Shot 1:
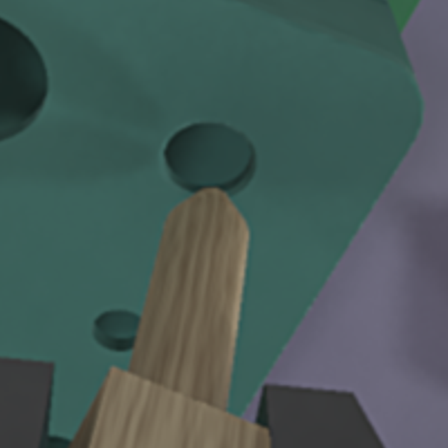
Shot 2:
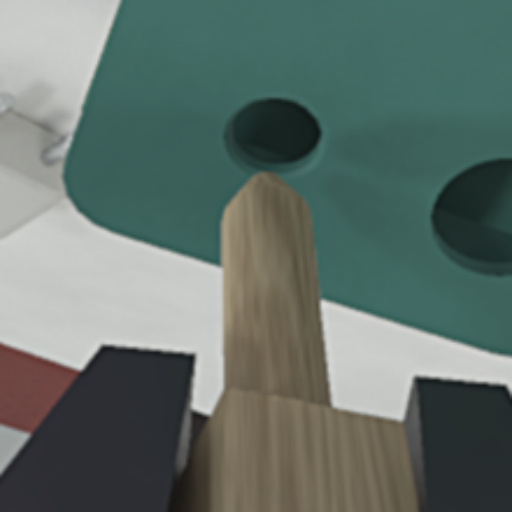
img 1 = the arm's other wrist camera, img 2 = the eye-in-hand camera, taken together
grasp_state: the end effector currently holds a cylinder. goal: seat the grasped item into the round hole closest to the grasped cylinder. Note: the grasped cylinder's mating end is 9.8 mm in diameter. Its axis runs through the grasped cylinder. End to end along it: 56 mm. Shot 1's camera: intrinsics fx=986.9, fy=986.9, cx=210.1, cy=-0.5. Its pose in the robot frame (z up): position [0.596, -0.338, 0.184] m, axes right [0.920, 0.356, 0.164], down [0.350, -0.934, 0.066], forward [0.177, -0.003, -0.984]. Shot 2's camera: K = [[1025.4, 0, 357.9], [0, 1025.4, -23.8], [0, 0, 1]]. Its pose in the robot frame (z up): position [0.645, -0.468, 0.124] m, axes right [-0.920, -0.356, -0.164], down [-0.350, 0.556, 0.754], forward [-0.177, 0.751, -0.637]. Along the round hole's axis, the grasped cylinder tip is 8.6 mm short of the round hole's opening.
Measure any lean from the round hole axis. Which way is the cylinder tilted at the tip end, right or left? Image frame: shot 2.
Left

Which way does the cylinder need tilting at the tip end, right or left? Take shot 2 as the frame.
Right
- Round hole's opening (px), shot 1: [207, 162]
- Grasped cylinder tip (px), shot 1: [212, 201]
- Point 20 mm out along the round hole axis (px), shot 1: [206, 270]
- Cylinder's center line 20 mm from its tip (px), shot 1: [189, 320]
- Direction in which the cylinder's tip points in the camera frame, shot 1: [0.12, -0.43, 0.90]
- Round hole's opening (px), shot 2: [275, 139]
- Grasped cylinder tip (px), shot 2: [265, 186]
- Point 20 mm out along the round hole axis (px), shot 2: [261, 251]
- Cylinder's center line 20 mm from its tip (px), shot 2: [272, 316]
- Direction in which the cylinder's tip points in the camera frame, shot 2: [-0.12, -0.47, 0.88]
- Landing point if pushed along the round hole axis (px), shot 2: [270, 142]
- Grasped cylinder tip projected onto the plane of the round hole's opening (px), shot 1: [212, 159]
